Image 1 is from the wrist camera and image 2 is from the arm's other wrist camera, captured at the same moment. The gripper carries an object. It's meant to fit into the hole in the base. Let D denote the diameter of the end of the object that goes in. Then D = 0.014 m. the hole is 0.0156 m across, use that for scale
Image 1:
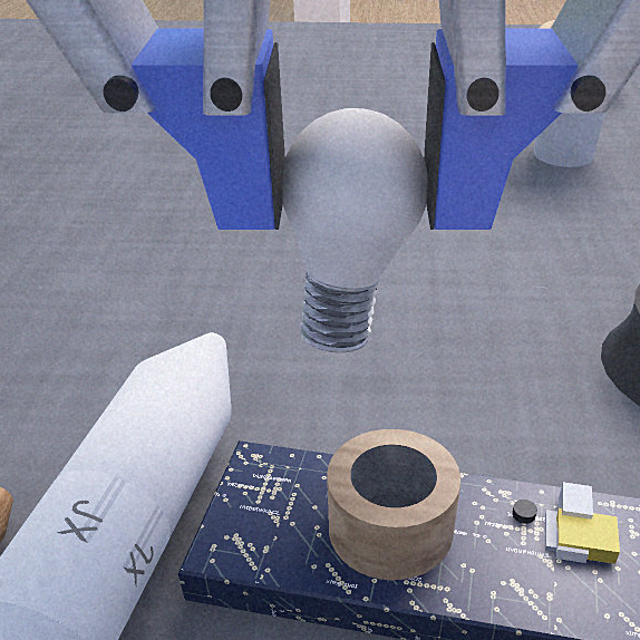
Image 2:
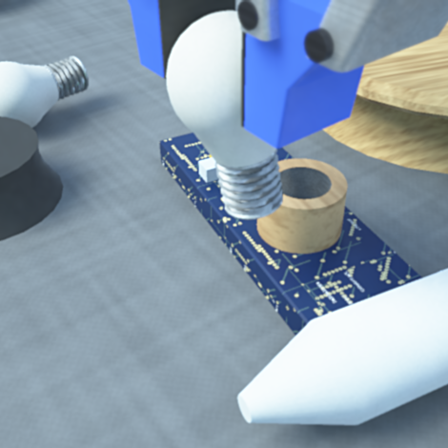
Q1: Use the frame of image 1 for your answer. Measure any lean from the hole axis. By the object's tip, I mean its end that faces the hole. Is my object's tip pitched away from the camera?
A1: No.

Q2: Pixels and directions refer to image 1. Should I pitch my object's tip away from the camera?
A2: Yes.

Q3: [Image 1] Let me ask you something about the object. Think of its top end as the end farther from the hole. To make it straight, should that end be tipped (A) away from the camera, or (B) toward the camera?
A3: B

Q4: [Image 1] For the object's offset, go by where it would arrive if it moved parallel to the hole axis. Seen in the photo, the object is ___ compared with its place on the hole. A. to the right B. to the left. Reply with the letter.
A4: B

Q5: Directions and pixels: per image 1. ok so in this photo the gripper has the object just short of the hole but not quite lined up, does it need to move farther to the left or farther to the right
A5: farther to the right

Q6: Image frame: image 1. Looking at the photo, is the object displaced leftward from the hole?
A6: Yes

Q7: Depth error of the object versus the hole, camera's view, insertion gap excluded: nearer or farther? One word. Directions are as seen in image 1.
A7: farther

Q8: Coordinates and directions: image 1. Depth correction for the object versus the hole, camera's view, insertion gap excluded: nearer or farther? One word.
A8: nearer

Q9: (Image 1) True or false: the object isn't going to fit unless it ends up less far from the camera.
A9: True

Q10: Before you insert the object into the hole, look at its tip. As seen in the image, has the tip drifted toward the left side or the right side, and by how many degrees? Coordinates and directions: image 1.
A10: The left side, 7.6 degrees

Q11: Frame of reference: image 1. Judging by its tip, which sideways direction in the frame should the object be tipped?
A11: Right
